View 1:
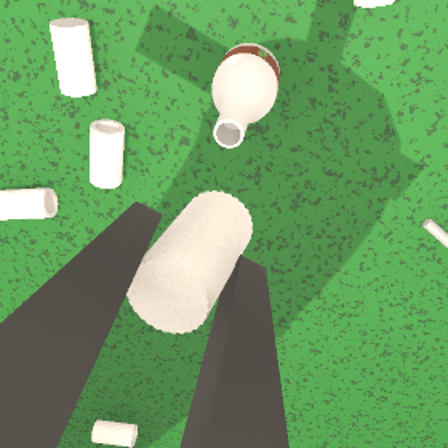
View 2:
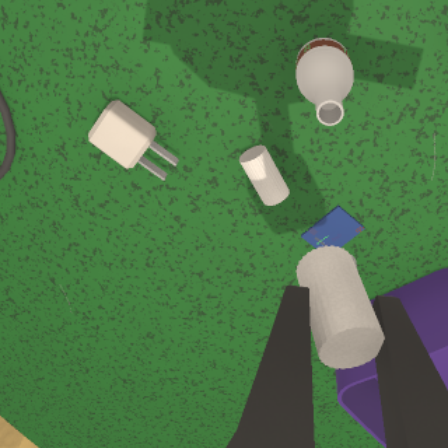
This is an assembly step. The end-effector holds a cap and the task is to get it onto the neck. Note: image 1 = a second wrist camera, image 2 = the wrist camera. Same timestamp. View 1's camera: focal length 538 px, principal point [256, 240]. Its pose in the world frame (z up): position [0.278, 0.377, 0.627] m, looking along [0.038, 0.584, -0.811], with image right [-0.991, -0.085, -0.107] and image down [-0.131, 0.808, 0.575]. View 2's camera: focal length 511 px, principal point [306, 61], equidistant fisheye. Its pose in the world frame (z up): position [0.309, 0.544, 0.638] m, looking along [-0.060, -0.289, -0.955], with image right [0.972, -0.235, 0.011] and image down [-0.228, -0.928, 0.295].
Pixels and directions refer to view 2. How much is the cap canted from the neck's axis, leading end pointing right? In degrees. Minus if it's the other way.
-9.9
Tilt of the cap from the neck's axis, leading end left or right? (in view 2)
Left
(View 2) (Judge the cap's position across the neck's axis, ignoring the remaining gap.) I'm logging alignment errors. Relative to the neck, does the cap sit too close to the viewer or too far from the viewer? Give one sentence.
It sits too far from the viewer.
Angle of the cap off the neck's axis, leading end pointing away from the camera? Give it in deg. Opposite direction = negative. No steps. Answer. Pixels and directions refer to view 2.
-3.3
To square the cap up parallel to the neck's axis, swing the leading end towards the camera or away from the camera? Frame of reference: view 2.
Away
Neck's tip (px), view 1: [228, 134]
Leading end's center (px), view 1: [219, 222]
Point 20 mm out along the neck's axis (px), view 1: [219, 158]
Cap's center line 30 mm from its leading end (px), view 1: [168, 295]
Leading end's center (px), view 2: [324, 267]
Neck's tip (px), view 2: [330, 113]
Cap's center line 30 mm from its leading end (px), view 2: [351, 345]
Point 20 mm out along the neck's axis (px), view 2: [333, 134]
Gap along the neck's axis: 78.0 mm
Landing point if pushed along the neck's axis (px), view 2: [317, 147]
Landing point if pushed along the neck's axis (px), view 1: [254, 101]
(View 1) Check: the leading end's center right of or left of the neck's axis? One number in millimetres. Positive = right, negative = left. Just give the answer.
5.4
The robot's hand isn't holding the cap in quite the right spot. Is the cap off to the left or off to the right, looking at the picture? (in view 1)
It's off to the right.
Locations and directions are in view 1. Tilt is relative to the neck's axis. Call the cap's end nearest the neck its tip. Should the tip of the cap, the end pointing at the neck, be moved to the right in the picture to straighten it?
No
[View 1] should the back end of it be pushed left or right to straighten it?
right
